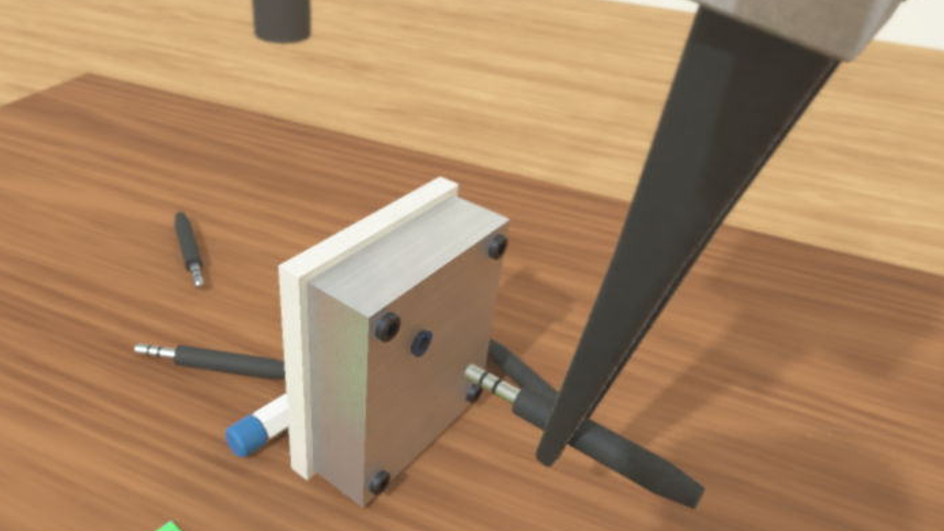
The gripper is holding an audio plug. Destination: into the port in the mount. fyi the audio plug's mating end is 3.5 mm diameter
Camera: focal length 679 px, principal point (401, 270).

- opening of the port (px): (423, 344)

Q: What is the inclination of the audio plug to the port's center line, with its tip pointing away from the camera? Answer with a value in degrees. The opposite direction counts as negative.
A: 5

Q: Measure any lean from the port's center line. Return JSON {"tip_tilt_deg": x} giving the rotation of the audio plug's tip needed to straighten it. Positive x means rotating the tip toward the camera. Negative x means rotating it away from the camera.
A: {"tip_tilt_deg": 5}
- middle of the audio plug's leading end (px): (467, 370)
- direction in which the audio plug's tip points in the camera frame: [-0.74, -0.36, 0.57]
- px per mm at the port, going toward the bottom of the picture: 4.2
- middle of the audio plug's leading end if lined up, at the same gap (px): (472, 372)

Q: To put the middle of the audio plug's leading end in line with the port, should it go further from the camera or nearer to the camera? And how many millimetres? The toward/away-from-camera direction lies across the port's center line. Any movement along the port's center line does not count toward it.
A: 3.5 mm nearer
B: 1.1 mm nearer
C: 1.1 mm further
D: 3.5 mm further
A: D
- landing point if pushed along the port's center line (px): (417, 341)
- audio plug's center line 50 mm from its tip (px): (689, 493)
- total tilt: 5 degrees
